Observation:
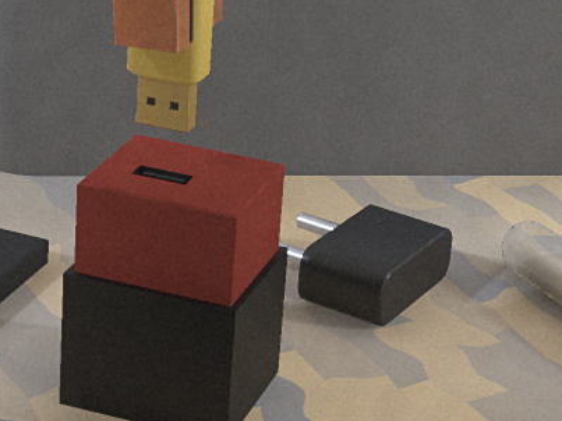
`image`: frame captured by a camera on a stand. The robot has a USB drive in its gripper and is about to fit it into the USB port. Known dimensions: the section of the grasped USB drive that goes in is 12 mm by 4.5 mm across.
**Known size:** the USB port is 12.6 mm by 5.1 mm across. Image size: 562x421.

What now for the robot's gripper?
It's lined up and straight, so push it straight in.
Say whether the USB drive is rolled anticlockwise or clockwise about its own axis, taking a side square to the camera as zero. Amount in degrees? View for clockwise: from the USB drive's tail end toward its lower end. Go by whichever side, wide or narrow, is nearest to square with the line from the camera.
clockwise, 21.7°
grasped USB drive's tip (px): [165, 124]
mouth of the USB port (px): [162, 174]
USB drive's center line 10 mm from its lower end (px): [167, 81]
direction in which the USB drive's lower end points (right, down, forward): [-0.10, 0.93, 0.36]
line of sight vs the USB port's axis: 65.6°
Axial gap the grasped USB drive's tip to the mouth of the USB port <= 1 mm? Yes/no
no
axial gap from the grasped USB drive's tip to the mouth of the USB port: 11.7 mm
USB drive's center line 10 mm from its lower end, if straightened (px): [167, 81]
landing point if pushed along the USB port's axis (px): [162, 174]
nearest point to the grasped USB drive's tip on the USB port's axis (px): [165, 125]
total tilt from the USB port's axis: 0.1°
